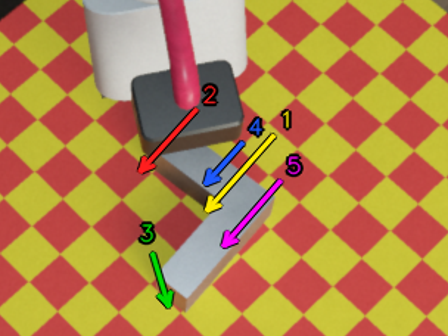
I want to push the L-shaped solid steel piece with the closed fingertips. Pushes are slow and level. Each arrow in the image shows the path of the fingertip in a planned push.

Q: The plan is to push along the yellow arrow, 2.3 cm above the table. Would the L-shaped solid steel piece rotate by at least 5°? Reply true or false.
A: false
